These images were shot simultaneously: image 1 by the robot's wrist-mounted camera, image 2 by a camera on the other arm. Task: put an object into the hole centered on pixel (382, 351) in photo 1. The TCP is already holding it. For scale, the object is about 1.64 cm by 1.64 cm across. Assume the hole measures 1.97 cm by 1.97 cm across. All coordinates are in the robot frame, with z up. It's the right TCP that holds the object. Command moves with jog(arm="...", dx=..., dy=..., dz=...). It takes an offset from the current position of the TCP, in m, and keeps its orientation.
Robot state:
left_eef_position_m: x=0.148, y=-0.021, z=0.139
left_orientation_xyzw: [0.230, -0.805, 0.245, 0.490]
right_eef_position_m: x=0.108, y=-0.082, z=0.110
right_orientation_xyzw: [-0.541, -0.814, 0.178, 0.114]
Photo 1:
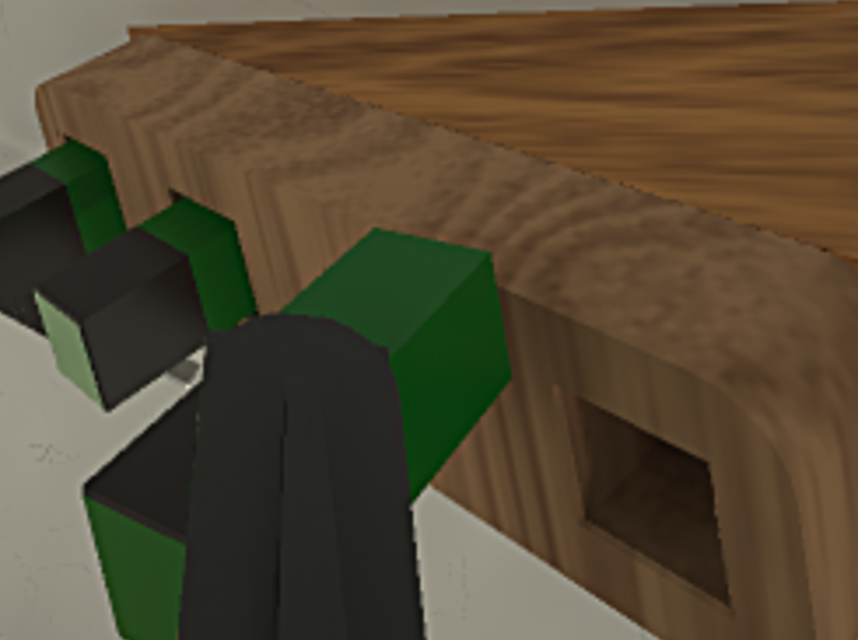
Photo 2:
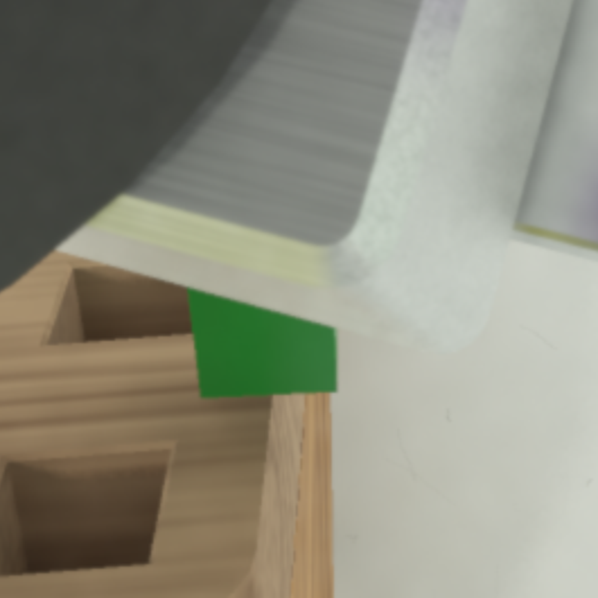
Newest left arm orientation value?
[0.230, -0.805, 0.245, 0.490]
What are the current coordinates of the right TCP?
x=0.108, y=-0.082, z=0.110
